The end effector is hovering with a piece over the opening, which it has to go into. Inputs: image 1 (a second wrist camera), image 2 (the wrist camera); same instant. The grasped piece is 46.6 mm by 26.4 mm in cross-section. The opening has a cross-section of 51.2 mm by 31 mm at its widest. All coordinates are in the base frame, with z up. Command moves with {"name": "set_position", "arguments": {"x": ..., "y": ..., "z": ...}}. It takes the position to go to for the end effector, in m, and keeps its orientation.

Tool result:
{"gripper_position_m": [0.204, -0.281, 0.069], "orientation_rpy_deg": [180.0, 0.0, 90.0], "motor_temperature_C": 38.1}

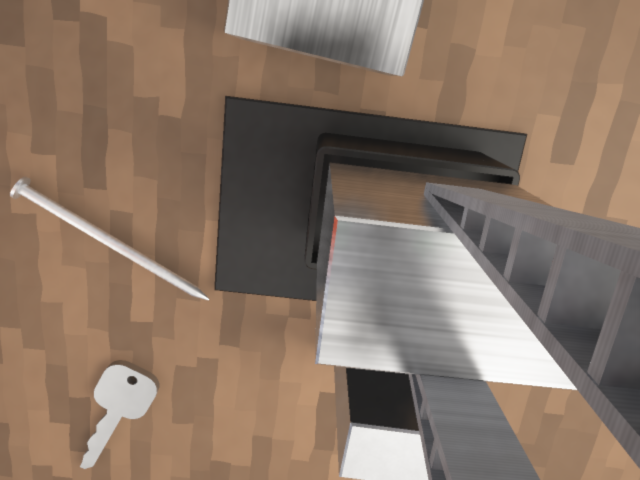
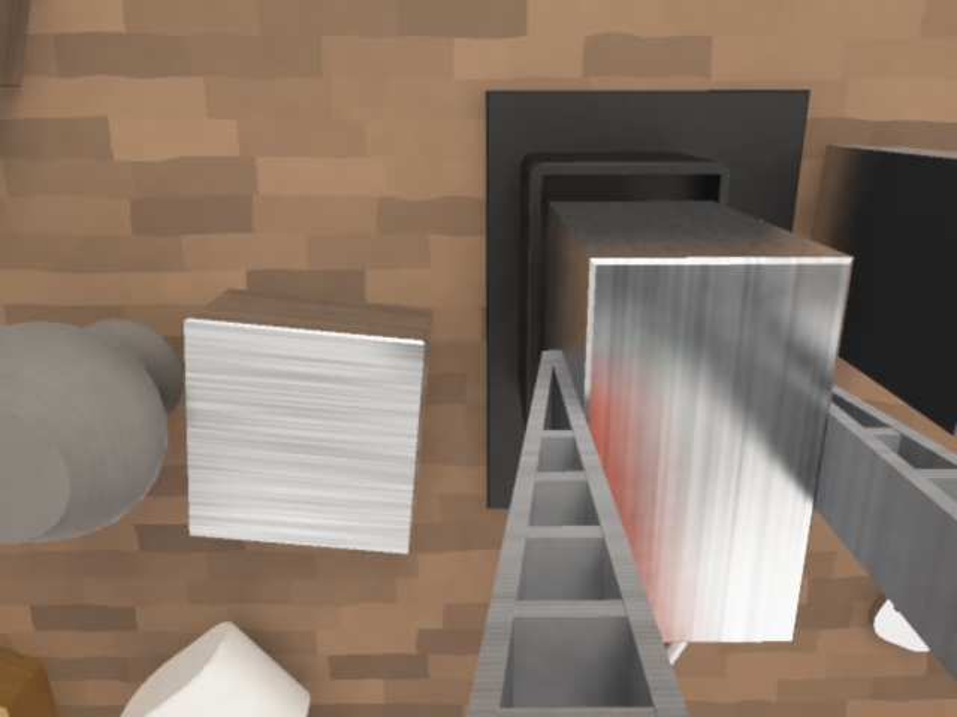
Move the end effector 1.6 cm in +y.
{"name": "set_position", "arguments": {"x": 0.204, "y": -0.265, "z": 0.069}}
